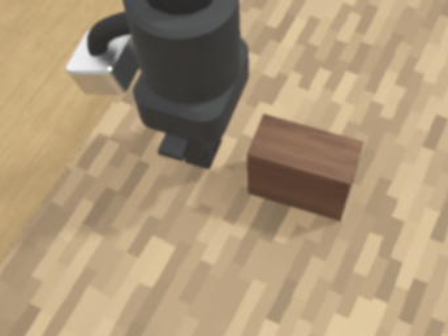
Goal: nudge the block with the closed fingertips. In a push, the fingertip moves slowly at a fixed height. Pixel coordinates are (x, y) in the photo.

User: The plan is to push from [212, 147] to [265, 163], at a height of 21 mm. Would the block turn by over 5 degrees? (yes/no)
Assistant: no
